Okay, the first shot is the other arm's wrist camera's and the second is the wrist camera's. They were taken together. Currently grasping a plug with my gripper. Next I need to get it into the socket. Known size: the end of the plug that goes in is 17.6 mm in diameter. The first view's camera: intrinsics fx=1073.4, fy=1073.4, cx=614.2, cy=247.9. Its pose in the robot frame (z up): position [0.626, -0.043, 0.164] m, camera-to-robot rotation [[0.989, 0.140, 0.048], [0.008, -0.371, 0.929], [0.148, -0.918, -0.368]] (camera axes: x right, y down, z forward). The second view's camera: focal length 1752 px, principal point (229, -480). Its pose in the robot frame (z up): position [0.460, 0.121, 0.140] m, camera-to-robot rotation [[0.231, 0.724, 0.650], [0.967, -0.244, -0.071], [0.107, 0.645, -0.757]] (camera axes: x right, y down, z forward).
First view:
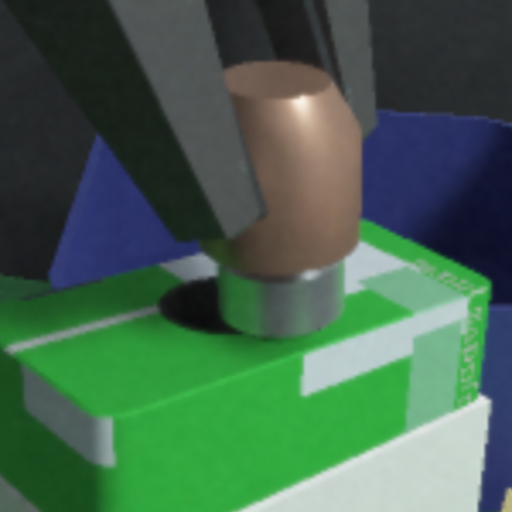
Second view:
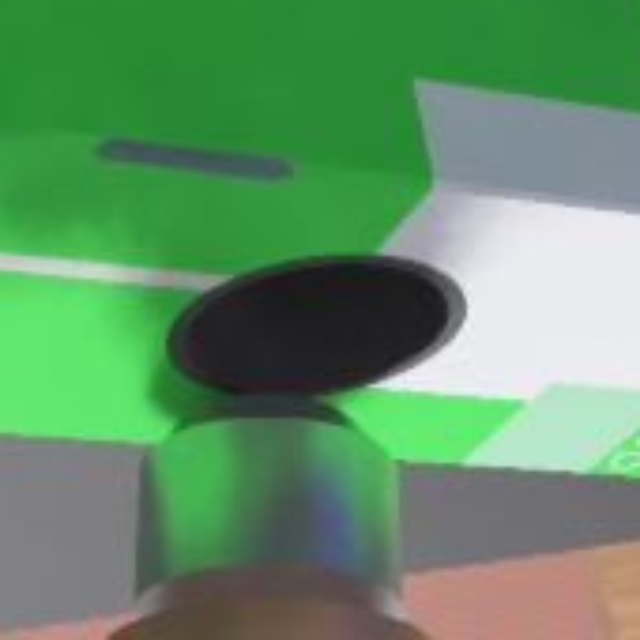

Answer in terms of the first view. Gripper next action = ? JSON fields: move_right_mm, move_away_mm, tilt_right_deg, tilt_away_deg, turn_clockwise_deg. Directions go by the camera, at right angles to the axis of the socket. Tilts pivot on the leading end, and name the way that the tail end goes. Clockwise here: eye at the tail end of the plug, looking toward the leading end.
{"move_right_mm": -7.7, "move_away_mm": 8.4, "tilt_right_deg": 3, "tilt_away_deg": 6, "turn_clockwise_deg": 0}
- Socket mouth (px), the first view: (230, 303)
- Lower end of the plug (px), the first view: (283, 318)
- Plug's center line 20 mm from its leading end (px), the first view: (279, 197)
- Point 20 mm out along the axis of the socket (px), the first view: (232, 180)
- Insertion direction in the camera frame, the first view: [-0.15, 0.92, 0.37]
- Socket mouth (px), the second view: (317, 329)
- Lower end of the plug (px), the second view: (267, 432)
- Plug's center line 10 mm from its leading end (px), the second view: (268, 591)
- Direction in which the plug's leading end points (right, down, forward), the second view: [0.01, -0.65, 0.76]
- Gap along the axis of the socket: 1.8 mm
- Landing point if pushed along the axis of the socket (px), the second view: (264, 406)
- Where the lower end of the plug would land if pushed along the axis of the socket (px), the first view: (283, 329)
